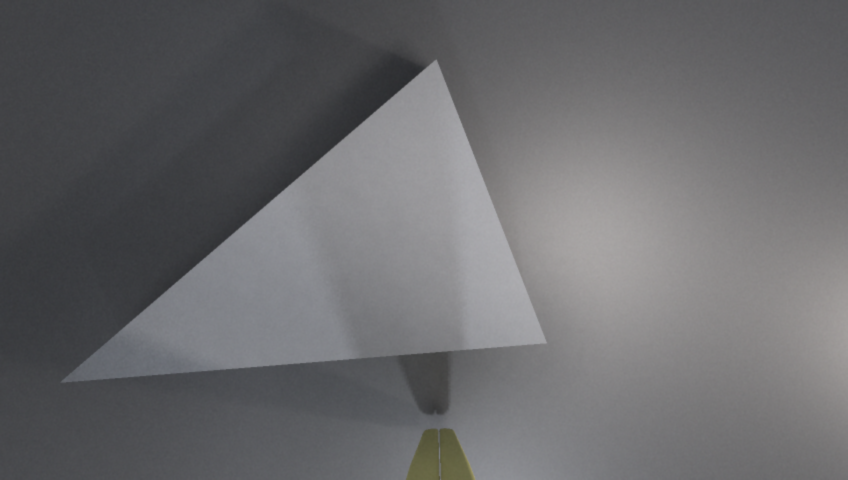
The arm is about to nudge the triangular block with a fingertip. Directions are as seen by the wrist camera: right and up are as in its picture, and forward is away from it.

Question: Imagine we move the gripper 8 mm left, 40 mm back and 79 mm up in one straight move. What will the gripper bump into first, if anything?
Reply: The triangular block

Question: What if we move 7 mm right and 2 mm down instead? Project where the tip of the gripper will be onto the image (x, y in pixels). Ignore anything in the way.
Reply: (467, 446)

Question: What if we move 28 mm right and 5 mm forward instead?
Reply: (549, 430)
